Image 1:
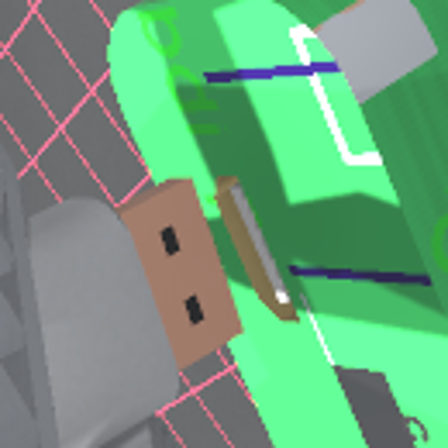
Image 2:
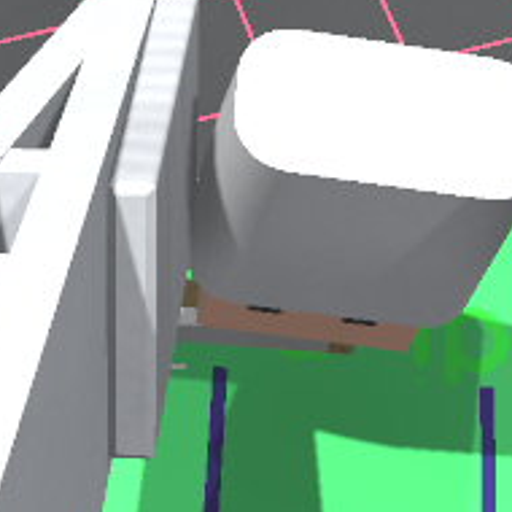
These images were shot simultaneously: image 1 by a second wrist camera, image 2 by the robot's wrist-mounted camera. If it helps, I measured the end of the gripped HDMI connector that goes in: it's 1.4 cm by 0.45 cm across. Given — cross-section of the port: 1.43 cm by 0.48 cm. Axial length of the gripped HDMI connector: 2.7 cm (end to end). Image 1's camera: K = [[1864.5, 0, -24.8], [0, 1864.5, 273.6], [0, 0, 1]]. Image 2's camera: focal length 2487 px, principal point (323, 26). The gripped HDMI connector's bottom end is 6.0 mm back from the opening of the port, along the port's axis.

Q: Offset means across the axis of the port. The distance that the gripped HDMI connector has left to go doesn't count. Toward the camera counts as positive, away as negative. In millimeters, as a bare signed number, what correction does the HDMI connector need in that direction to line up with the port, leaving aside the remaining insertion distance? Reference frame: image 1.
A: -3

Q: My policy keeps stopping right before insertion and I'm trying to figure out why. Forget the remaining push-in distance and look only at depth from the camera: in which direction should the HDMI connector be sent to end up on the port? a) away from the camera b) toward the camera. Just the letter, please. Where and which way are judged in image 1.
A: a

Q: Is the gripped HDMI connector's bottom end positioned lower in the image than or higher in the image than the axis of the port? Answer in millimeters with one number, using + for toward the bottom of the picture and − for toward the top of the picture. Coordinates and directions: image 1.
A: -2

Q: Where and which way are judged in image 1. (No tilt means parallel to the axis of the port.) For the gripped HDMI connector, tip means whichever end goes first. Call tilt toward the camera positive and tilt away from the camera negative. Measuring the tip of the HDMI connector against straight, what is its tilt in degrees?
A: -6°

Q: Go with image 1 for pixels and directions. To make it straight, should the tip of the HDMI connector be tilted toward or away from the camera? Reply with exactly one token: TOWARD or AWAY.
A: TOWARD

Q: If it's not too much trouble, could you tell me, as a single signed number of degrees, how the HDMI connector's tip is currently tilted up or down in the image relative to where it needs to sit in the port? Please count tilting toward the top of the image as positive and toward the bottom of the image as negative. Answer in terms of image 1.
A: -4°

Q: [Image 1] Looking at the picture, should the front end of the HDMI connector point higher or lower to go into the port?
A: higher

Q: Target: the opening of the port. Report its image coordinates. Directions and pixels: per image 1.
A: (252, 249)

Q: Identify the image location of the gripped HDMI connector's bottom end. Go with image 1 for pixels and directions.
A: (203, 253)

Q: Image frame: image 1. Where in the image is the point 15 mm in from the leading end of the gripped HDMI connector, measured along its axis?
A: (65, 330)

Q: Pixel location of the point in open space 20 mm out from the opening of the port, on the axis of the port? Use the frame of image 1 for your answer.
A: (75, 369)

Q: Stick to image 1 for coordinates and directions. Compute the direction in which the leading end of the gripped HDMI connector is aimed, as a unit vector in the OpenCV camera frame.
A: [0.78, -0.41, 0.46]

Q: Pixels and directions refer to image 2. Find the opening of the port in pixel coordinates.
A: (250, 315)

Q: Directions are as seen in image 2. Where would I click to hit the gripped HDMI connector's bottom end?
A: (302, 308)

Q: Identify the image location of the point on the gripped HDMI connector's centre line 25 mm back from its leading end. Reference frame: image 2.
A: (382, 133)

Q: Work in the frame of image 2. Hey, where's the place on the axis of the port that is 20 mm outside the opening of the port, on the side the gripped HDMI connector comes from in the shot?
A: (274, 161)

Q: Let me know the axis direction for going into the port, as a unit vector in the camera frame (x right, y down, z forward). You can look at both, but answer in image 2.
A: [-0.10, 0.57, 0.82]

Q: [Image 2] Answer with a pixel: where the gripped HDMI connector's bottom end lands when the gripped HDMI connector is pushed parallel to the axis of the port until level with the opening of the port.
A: (294, 350)

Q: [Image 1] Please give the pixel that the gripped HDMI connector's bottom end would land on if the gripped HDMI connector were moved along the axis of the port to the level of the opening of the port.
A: (255, 218)
